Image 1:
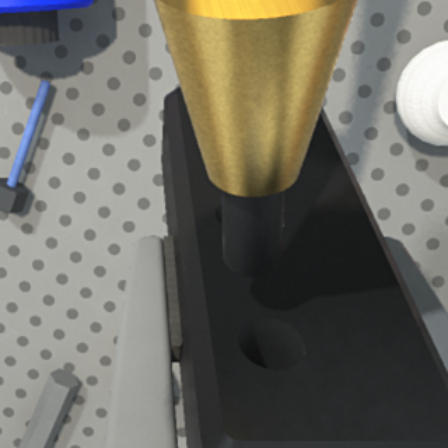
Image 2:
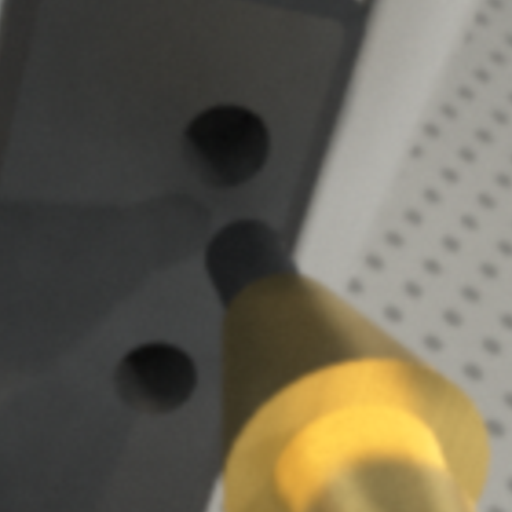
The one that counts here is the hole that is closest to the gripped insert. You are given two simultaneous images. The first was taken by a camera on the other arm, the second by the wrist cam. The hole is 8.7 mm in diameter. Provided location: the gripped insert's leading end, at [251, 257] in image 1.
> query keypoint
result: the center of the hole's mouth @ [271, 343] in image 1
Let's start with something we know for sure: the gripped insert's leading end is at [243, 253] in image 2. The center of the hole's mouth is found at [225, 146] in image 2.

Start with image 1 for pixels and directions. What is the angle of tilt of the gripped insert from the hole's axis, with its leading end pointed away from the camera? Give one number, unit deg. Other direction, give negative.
2
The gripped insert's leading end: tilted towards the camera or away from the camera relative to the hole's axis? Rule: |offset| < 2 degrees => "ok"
Away
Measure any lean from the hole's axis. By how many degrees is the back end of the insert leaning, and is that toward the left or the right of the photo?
6°, toward the left.
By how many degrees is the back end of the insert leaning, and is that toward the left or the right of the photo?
6°, toward the left.
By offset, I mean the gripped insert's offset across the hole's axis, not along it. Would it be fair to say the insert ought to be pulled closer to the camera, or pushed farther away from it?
pulled
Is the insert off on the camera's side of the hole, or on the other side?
the other side
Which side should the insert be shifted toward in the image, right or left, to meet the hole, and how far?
Right, 4.4 mm
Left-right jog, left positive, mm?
-4.4 mm
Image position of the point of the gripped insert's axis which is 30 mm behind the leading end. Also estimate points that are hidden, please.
[253, 49]
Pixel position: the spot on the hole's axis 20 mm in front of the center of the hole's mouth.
[295, 228]
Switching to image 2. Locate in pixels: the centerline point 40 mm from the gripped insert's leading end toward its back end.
[363, 492]
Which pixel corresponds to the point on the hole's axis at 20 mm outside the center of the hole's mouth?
[249, 233]
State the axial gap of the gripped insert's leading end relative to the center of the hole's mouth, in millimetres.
9.3 mm
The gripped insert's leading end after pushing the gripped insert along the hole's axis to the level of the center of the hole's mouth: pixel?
[233, 212]
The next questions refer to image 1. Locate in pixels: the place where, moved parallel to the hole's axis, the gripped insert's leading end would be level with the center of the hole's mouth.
[243, 306]
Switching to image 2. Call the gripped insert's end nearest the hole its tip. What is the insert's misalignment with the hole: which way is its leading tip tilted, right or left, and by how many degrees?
Left, 6 degrees
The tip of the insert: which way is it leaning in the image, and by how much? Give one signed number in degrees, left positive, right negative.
6°
